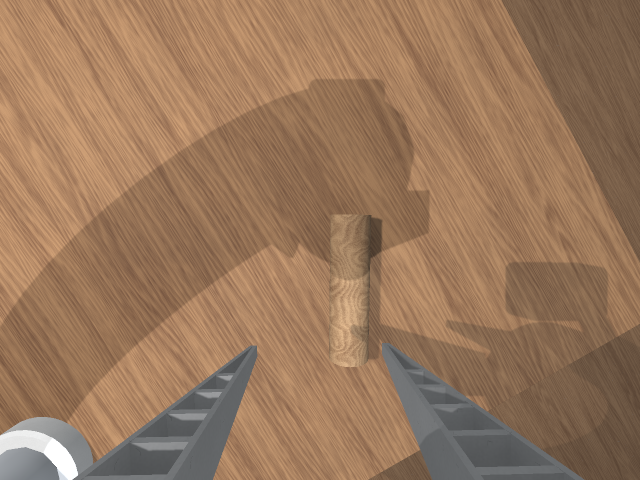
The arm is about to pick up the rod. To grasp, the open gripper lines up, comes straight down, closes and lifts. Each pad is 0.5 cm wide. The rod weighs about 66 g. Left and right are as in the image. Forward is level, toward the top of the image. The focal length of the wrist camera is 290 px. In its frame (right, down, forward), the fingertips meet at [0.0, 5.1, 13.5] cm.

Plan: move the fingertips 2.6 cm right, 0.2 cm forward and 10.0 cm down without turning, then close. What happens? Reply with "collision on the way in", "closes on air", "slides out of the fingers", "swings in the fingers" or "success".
slides out of the fingers

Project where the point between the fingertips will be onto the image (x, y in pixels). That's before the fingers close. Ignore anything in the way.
[350, 291]
